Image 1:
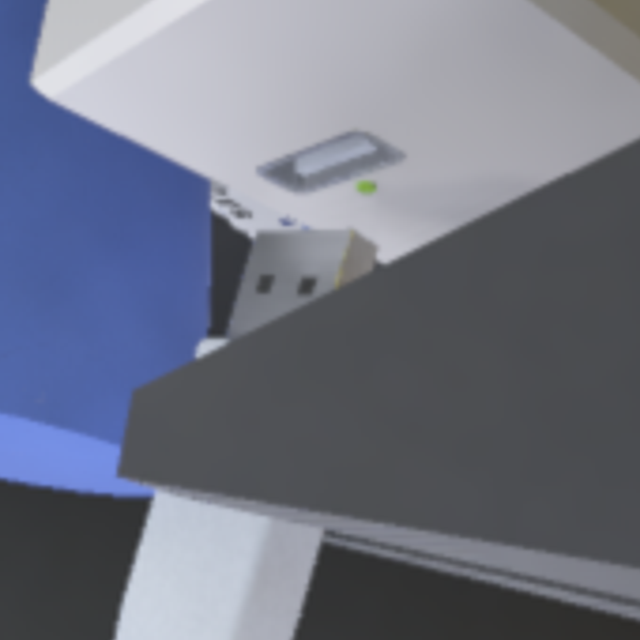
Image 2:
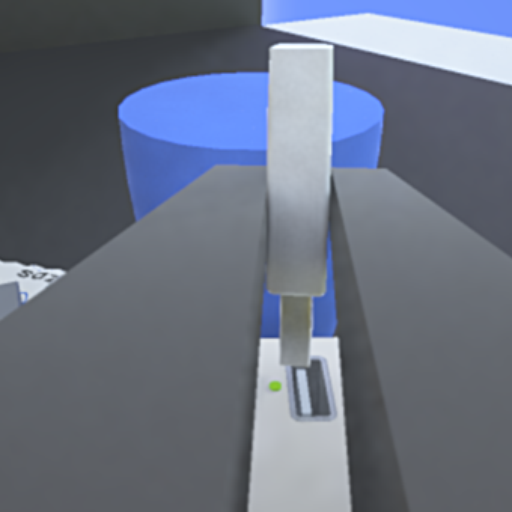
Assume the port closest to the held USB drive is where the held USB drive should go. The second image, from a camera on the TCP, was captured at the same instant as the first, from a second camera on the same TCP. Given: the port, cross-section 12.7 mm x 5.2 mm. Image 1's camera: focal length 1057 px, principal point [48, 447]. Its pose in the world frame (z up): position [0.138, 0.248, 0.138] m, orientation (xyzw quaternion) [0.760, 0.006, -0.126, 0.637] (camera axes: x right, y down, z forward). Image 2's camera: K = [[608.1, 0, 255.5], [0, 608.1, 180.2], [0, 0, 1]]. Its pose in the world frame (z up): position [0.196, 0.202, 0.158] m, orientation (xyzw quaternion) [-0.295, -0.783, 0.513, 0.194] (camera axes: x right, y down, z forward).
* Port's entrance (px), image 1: [327, 164]
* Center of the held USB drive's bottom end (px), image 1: [316, 236]
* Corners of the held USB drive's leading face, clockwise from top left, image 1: [255, 228], [353, 227], [381, 245], [283, 244]
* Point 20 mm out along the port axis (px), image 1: [293, 364]
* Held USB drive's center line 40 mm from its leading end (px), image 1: [200, 632]
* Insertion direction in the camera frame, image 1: [0.20, -0.97, 0.16]
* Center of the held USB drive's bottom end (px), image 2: [296, 346]
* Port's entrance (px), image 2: [309, 386]
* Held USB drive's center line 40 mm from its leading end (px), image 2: [302, 89]
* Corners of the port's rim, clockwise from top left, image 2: [290, 359], [321, 359], [331, 416], [296, 417]
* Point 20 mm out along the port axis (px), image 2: [314, 278]
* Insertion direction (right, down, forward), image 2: [0.00, 0.92, 0.40]
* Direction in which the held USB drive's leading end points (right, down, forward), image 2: [0.00, 0.97, 0.25]
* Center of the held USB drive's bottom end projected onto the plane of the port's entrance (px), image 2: [295, 377]
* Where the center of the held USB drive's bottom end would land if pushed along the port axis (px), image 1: [326, 178]

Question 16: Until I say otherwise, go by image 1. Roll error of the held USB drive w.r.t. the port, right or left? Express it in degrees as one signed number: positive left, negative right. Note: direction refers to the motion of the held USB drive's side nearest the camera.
-8

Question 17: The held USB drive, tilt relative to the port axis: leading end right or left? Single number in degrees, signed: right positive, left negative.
6

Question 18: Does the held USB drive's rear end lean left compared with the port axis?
Yes

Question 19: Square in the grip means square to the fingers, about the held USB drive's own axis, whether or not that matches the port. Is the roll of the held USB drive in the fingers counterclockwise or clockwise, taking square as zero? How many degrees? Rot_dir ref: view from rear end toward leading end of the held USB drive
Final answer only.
Clockwise, 4°

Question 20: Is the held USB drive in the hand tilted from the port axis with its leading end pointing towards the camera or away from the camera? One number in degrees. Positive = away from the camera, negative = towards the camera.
-7

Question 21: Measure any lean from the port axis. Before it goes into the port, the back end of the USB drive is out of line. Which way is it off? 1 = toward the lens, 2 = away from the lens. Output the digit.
2

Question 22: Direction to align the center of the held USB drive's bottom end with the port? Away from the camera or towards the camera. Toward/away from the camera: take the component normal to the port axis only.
Towards

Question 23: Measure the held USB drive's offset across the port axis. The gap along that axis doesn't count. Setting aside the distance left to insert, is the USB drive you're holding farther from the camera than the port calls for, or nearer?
Farther

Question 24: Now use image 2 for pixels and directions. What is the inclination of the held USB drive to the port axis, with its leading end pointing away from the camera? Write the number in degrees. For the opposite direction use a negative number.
-9

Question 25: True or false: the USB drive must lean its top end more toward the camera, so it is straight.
True
